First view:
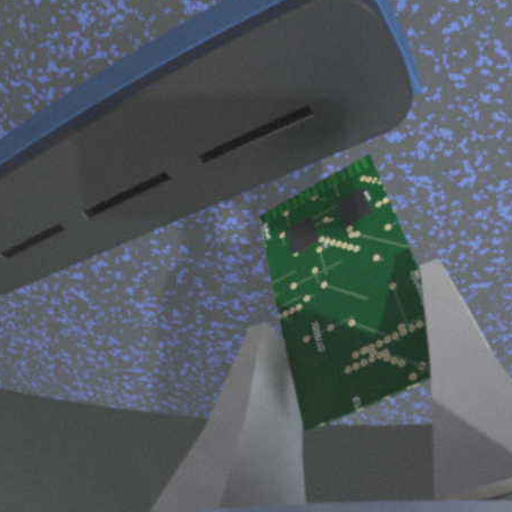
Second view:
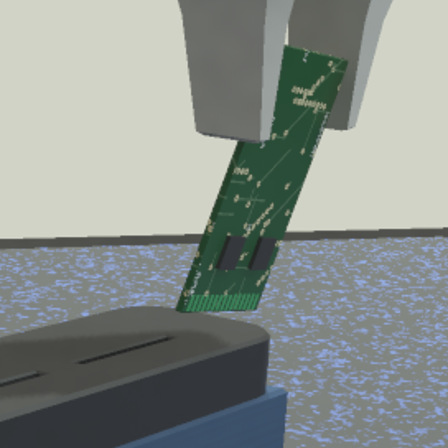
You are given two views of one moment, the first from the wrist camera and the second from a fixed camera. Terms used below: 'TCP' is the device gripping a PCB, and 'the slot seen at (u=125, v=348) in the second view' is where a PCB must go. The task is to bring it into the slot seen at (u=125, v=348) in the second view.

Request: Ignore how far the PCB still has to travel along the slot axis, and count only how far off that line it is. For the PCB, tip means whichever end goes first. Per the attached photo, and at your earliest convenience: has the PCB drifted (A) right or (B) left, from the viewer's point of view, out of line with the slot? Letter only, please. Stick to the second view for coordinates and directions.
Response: A
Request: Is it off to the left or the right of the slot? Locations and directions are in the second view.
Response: right
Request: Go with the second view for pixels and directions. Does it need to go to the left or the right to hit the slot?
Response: left
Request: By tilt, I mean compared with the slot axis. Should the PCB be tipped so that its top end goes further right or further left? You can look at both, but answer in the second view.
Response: left
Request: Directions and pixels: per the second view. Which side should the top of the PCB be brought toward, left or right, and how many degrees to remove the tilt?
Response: Left, 16°
